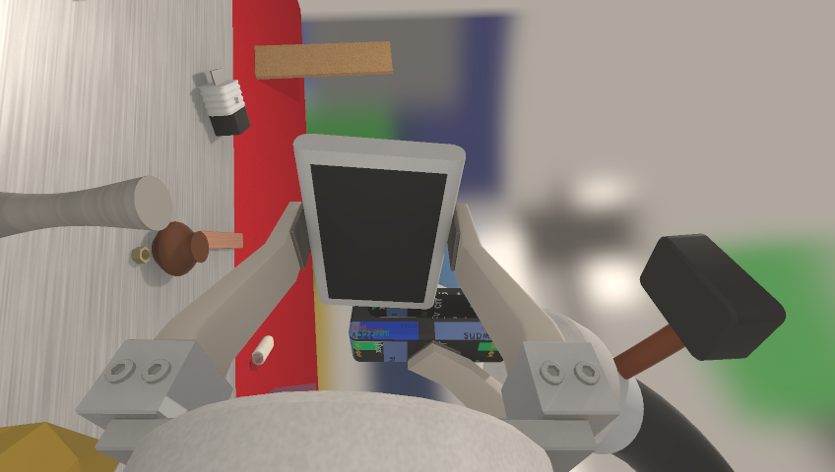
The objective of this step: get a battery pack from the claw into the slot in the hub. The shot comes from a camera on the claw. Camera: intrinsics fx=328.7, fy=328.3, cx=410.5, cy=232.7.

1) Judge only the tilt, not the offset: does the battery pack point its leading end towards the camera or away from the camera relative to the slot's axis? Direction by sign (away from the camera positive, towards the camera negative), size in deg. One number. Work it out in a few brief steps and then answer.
Leading end at (377, 297)
50 mm back along its center line: (379, 220)
If it were straight, that would be at (371, 217)
The difference has a component of 3.4 px towards the camera
At about 1.51 px/mm, that's 3.4 / 1.51 = 2.3 mm
Its tail end leans asin(2.3 / 50) = 3° that way, so its leading end points away from the camera
Final answer: 3

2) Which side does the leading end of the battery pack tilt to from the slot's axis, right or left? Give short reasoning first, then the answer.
Leading end at (377, 297)
50 mm back along its center line: (379, 220)
If it were straight, that would be at (371, 217)
The difference has a component of 8.1 px right
At about 2.5 px/mm, that's 8.1 / 2.5 = 3.2 mm
Its tail end leans asin(3.2 / 50) = 4° that way, so its leading end points left
Final answer: Left

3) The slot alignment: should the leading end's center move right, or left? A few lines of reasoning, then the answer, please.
Leading end at (377, 297), slot at (426, 305)
Gap along the axis ≈ 7.0 mm
Pushed straight in, it lands at (378, 306)
Its miss has a component of 48.6 px left
Scale that way ≈ 1.94 px/mm
Offset = 48.6 / 1.94 = 25.1 mm
Final answer: Right
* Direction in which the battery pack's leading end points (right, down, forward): [-0.08, 0.74, 0.67]
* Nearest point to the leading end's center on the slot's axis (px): (427, 296)
